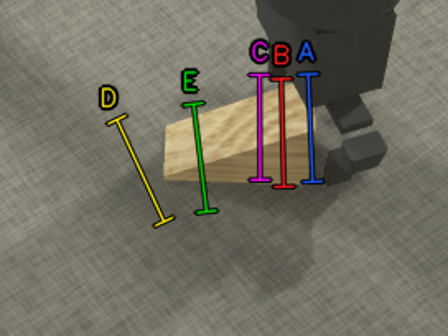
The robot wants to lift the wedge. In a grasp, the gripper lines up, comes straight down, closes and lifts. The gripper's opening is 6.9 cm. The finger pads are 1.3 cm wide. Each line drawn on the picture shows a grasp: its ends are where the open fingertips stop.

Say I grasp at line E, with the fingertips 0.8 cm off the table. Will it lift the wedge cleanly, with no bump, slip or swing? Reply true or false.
true
